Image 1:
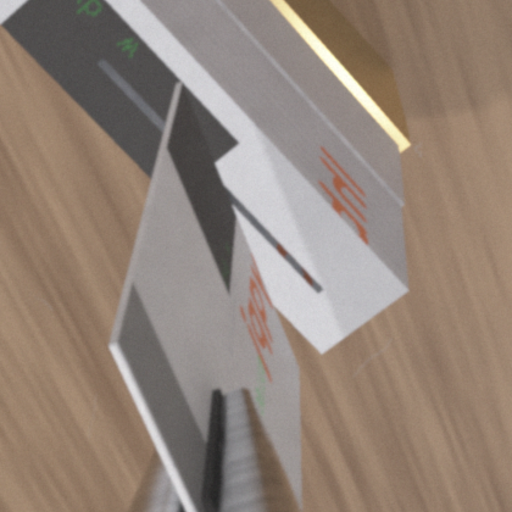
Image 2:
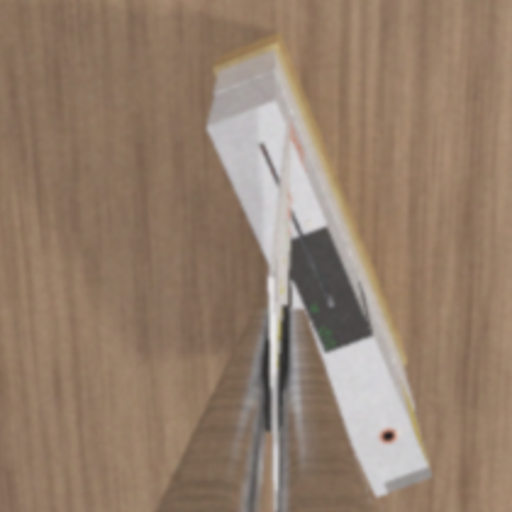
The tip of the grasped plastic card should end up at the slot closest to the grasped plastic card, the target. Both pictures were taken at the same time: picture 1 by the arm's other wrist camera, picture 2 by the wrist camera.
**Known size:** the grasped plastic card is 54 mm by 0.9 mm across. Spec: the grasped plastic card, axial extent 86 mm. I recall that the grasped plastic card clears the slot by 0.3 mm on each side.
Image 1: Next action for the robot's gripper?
Tilt the grasped plastic card's tail end 2° left and 3° to the far side, pivoting on its tip. Twist it 21° counterclockwise, as seen from its tail end. Shift the grasped plastic card 5.8 mm left and 4.6 mm to the near side. Then push it straight in.
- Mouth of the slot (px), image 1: (214, 180)
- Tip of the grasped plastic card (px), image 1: (240, 231)
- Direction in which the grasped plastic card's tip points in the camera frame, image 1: [-0.03, -0.38, 0.92]
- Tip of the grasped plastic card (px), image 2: (289, 216)
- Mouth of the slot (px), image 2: (298, 228)
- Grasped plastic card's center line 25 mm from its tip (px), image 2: (286, 257)
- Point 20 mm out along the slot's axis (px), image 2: (300, 258)
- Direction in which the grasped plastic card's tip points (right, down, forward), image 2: [-0.03, -0.38, 0.92]
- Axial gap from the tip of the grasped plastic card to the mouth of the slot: 7.7 mm
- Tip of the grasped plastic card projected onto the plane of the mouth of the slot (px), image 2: (288, 205)
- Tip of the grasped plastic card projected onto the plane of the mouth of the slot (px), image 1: (244, 212)
